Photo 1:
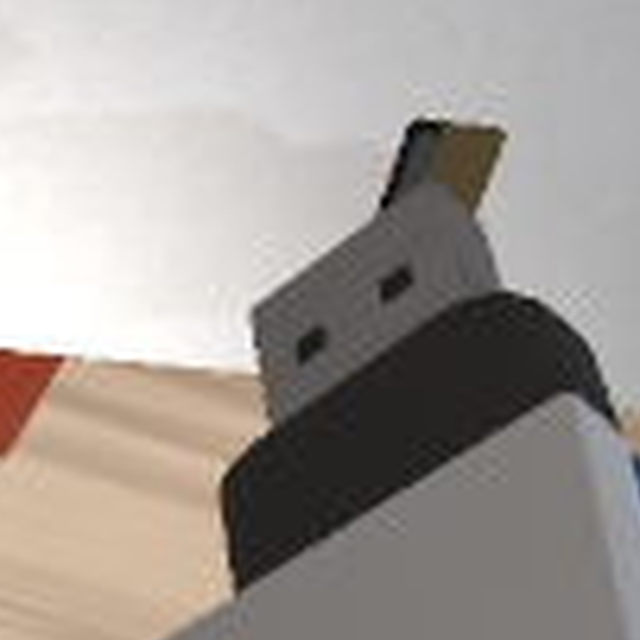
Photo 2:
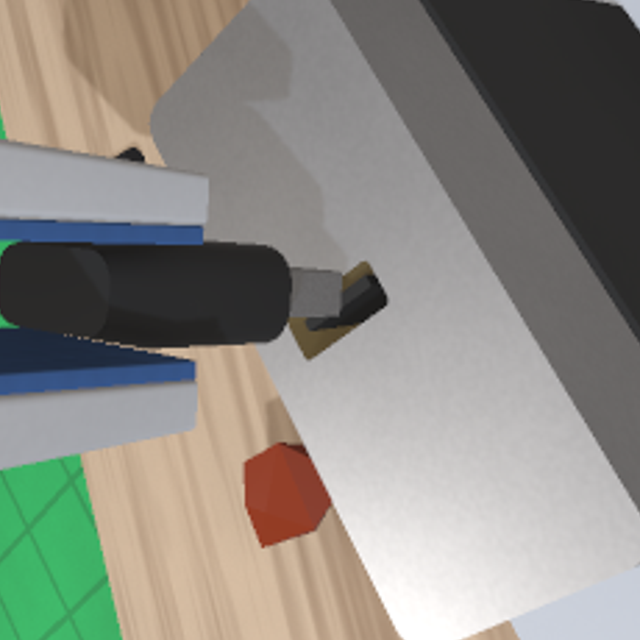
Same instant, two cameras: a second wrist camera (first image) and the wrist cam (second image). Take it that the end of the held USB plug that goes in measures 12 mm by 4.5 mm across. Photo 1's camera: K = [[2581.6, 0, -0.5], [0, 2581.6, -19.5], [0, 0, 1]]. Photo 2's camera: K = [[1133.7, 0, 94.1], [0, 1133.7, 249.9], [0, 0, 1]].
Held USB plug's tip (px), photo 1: (364, 267)
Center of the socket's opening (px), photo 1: (424, 218)
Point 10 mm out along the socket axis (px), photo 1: (466, 354)
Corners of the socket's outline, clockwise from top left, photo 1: (410, 117), (510, 128), (437, 314), (343, 305)
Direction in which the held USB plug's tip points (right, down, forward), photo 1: [-0.03, -0.52, 0.85]
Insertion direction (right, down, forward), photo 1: [-0.07, -0.58, 0.81]
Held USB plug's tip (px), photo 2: (294, 288)
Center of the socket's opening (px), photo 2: (335, 311)
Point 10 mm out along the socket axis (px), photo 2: (273, 320)
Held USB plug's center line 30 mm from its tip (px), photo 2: (78, 288)
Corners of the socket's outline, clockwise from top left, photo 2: (285, 320), (366, 258), (391, 302), (307, 362)
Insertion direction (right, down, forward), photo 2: [0.76, -0.05, 0.65]
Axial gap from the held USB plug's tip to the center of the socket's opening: 3 mm
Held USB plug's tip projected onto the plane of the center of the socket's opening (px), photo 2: (314, 286)
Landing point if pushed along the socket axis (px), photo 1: (353, 224)
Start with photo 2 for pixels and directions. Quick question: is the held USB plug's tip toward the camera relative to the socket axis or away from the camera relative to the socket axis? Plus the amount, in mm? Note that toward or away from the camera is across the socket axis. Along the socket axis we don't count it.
Away, 2 mm
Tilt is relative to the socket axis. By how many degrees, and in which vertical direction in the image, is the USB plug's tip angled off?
4° down
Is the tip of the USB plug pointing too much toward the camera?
No
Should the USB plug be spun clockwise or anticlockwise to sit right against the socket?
anticlockwise
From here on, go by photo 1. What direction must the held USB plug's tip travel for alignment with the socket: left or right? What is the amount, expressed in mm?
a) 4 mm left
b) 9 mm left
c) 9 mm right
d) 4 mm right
d
